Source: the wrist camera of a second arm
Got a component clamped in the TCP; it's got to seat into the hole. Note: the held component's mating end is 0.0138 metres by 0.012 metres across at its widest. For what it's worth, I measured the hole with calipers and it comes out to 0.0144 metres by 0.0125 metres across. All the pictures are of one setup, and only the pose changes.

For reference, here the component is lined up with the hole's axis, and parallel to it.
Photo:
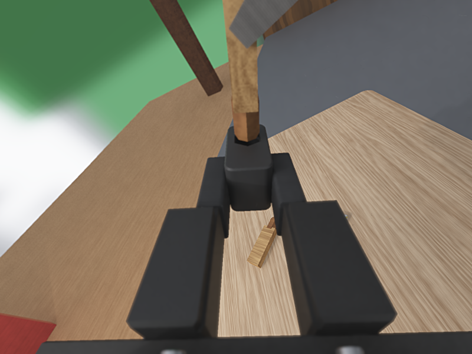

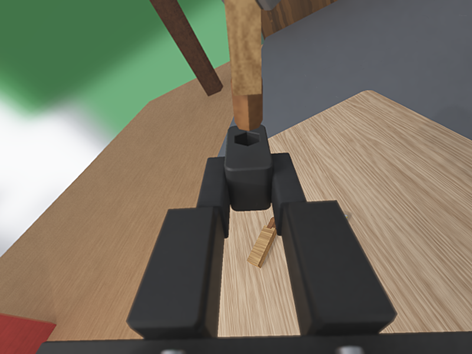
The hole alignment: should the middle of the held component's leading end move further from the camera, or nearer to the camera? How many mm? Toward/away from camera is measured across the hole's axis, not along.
Further, 6.8 mm
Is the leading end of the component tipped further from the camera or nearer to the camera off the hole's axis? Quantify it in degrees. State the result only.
Nearer, 0.9°
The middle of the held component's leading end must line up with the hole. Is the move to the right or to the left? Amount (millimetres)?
Left, 1.1 mm
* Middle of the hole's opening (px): (247, 138)
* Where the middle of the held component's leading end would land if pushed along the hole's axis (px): (249, 145)
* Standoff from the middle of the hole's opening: 10.1 mm

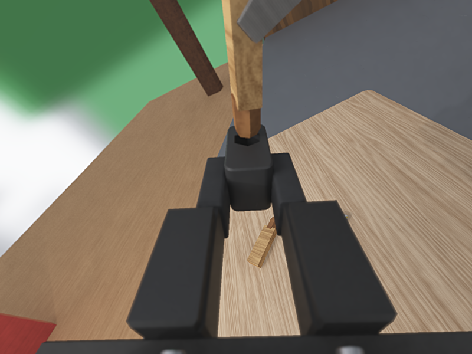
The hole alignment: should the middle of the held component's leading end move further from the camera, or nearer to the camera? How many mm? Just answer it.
Nearer, 1.8 mm
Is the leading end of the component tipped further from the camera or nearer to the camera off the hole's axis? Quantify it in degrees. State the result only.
Further, 2.3°
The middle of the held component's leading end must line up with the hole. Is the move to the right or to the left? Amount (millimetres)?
Left, 0.3 mm
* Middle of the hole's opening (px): (247, 138)
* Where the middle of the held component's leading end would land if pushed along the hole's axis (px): (247, 136)
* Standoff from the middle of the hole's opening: 1.9 mm

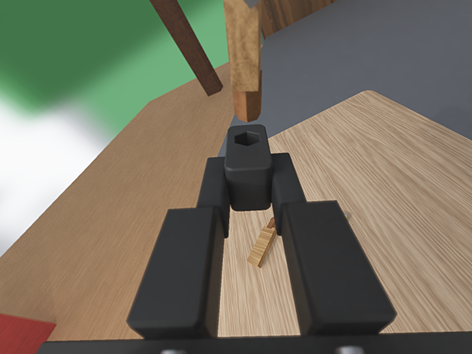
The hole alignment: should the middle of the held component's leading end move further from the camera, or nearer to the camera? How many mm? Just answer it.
Nearer, 1.2 mm
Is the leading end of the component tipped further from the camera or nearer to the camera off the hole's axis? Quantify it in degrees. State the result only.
Further, 6.3°
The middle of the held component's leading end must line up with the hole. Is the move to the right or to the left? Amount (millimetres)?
Left, 1.2 mm
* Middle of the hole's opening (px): (247, 138)
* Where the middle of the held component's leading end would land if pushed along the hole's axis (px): (249, 136)
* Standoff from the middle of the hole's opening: 10.8 mm

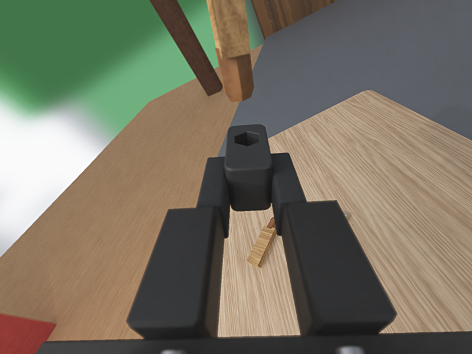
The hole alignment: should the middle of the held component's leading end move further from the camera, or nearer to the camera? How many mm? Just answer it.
Further, 2.2 mm
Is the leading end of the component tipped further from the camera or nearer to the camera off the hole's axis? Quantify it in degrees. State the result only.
Nearer, 4.6°
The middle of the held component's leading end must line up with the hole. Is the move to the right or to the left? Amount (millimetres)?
Right, 2.1 mm
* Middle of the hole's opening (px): (247, 138)
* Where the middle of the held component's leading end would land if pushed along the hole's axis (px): (243, 140)
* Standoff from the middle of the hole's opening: 20.8 mm

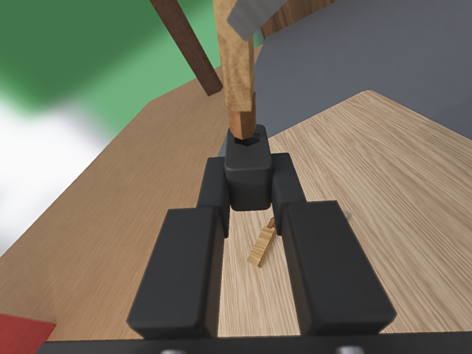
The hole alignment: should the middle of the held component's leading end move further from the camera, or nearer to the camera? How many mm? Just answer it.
Nearer, 0.2 mm
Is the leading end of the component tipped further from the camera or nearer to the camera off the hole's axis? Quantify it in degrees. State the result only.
Further, 2.4°
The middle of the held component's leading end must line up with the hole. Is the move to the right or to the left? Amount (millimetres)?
Right, 1.6 mm
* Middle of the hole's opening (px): (247, 138)
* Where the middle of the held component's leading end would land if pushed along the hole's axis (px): (244, 138)
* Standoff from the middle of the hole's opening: 2.2 mm

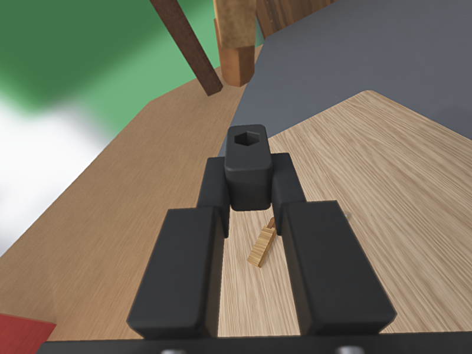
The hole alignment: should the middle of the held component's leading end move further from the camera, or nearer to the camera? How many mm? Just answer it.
Further, 5.1 mm
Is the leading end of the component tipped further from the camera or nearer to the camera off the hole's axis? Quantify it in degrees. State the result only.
Further, 19.3°
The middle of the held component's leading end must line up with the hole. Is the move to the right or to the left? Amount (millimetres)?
Right, 2.5 mm
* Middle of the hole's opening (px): (247, 138)
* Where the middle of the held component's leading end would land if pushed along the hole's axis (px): (242, 143)
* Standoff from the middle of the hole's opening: 29.2 mm

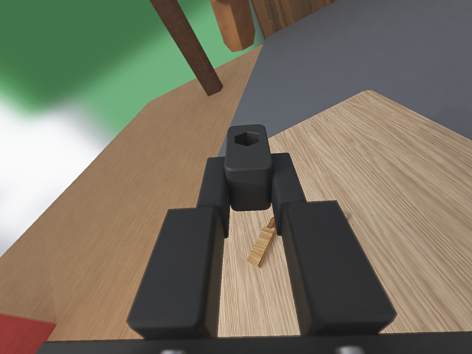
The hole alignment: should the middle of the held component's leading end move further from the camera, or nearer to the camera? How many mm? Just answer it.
Nearer, 2.0 mm
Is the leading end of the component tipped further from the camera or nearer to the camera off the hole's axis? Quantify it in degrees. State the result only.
Further, 7.9°
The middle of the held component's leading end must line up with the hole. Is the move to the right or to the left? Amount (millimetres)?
Left, 0.2 mm
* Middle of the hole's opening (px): (247, 138)
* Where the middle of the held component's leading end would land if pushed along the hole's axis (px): (247, 136)
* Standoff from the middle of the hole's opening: 39.1 mm
